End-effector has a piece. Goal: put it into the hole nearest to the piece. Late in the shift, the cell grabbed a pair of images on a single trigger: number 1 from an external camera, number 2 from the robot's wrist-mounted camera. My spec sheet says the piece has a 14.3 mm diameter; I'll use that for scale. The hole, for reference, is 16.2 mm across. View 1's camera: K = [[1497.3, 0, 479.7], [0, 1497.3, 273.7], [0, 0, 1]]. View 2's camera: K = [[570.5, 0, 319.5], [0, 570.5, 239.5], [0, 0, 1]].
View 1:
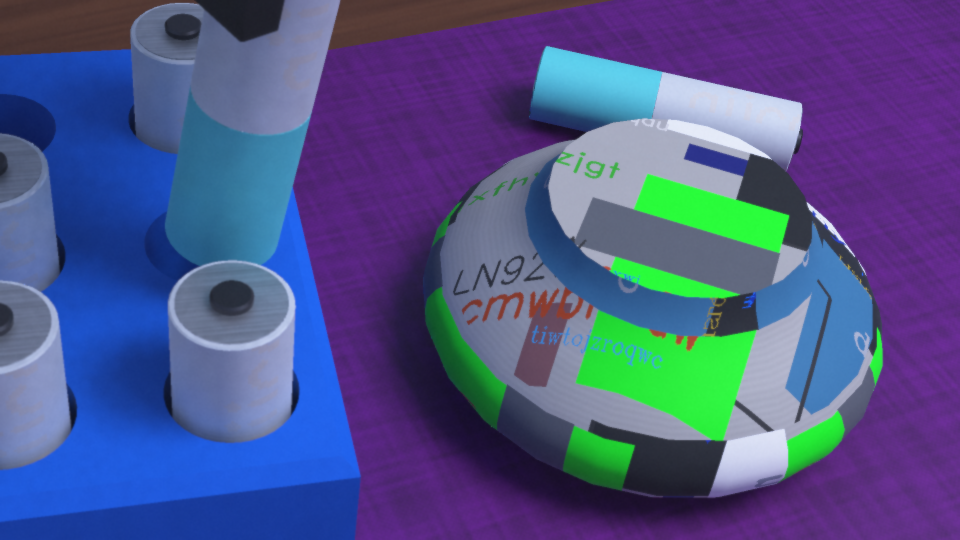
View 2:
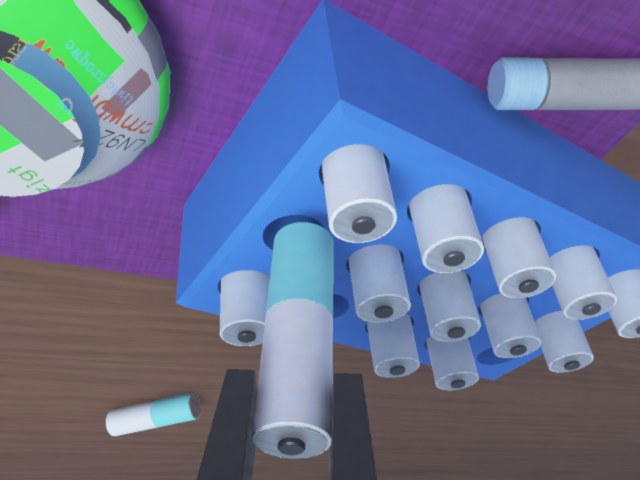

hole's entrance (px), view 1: (206, 242)
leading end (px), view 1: (221, 233)
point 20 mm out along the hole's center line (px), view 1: (204, 124)
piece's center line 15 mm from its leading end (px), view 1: (241, 145)
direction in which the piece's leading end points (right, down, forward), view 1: [-0.27, 0.69, 0.67]
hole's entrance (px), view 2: (294, 235)
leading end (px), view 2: (303, 242)
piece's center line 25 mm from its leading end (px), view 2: (298, 328)
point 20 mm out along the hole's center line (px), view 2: (299, 302)
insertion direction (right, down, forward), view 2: [-0.09, -0.79, 0.61]
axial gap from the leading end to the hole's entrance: 7 mm
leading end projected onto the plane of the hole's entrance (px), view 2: (302, 221)
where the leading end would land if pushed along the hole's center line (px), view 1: (221, 271)

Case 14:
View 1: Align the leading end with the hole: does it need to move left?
yes

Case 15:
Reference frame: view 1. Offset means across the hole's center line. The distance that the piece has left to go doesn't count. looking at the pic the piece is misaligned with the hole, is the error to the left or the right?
to the right

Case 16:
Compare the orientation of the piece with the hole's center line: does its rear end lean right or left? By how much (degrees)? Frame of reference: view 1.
9° right

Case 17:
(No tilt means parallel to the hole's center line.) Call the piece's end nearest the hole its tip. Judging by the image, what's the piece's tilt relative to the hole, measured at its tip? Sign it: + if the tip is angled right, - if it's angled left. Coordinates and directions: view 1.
-9°

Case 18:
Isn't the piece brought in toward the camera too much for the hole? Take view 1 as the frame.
Yes

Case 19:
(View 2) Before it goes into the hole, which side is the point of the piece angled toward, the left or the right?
It's angled toward the right.

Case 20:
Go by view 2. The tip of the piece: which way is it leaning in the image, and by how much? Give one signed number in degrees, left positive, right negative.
-6°

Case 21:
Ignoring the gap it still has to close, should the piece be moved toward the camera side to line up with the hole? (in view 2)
No

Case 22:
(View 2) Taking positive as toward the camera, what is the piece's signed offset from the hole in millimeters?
+6 mm
